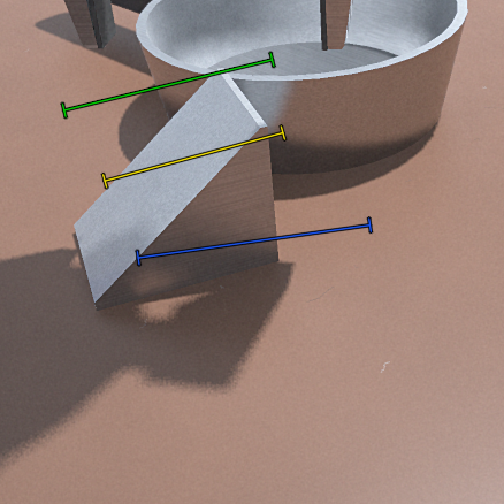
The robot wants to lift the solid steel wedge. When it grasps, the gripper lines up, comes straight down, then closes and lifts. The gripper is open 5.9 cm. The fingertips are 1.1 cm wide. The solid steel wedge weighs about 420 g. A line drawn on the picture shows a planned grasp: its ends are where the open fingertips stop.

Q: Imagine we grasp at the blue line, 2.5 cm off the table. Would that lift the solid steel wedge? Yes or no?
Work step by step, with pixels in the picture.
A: Open fingertips: (138, 257) and (369, 225)
Way in: clear.
Between the pads: nothing. They close 1.3 cm to the side of it.
Answer: No
